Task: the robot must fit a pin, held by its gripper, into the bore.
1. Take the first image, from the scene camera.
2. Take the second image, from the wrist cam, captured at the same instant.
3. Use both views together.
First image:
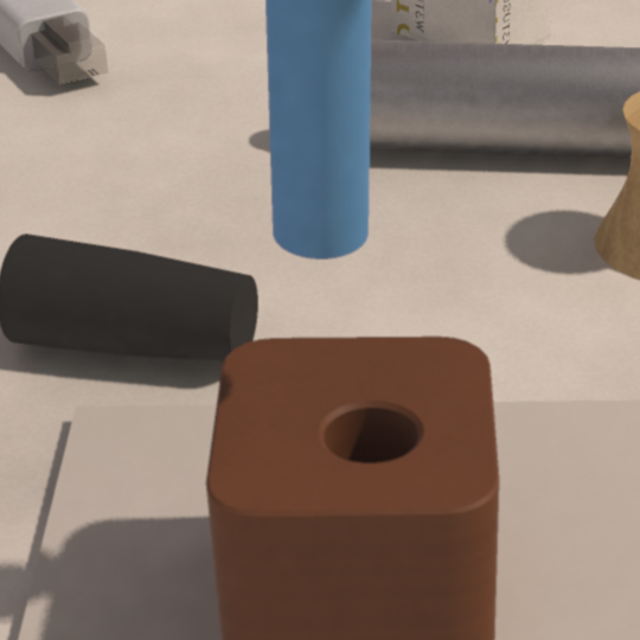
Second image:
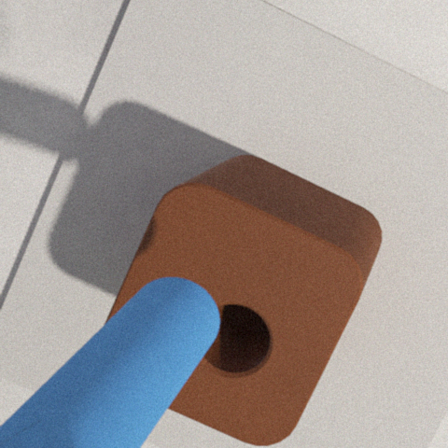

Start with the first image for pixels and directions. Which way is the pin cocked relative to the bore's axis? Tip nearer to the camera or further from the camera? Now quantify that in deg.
4° further

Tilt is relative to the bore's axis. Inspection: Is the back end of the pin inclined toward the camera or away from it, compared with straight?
The back end is inclined 4° toward the camera.

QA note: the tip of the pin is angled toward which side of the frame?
Left

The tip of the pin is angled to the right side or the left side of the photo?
It is angled to the left side.

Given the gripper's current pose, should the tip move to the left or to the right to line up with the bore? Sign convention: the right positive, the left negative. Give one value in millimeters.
6

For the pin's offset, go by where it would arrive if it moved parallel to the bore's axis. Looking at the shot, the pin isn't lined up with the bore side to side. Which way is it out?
Left

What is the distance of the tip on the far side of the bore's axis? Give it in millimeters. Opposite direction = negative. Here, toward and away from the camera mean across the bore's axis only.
11

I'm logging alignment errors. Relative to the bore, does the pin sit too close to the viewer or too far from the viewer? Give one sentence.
It sits too far from the viewer.
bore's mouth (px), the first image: [371, 431]
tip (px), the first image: [320, 231]
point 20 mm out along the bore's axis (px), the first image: [367, 301]
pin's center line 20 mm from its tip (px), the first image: [319, 93]
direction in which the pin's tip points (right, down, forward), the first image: [-0.05, 0.75, 0.66]
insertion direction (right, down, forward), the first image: [-0.01, 0.80, 0.60]
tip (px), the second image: [175, 318]
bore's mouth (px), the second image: [232, 340]
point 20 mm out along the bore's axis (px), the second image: [192, 391]
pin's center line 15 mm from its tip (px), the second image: [130, 370]
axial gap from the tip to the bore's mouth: 24 mm
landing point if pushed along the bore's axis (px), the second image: [226, 269]
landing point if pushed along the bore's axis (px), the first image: [327, 383]

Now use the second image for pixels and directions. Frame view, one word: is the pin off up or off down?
up

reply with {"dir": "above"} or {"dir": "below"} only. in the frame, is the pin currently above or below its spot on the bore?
{"dir": "above"}
